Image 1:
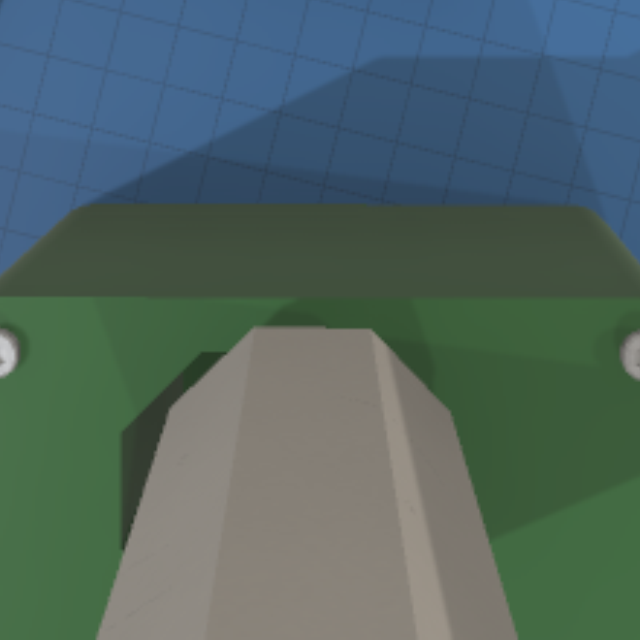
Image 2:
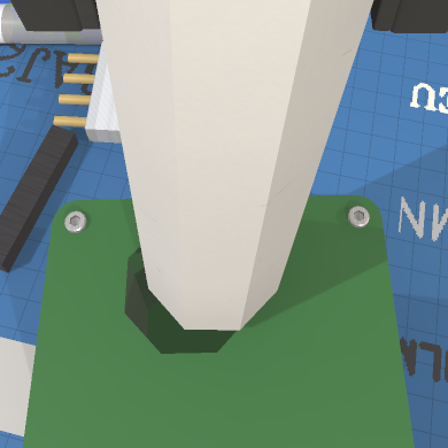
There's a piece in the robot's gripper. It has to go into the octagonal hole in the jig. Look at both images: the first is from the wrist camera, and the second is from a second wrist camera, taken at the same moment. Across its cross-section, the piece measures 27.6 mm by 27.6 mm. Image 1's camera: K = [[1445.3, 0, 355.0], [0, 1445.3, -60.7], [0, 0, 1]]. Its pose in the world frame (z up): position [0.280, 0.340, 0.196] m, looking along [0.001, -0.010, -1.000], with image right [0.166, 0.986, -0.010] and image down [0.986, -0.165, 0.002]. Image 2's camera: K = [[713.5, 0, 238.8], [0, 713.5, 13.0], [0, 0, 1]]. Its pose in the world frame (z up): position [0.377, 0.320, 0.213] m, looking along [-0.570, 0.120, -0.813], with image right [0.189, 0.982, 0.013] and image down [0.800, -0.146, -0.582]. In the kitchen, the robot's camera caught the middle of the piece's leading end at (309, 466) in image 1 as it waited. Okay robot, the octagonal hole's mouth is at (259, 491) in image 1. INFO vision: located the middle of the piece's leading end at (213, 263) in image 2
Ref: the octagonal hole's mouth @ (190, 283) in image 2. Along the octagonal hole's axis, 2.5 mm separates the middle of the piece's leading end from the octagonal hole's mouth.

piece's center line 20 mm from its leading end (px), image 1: (308, 548)
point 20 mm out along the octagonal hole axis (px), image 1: (241, 579)
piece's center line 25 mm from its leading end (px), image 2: (216, 222)
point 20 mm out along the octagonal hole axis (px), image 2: (186, 255)
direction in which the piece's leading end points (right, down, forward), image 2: [-0.05, 0.59, 0.80]
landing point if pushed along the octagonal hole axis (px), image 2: (213, 266)
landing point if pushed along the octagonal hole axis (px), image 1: (310, 456)
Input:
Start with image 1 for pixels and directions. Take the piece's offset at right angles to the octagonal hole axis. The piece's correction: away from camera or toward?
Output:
Away from the camera.
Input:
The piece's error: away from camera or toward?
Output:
Toward the camera.
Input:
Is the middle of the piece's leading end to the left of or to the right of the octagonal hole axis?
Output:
right
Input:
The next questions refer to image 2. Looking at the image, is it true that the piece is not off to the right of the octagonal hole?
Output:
No
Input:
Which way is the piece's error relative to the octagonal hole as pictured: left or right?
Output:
Right
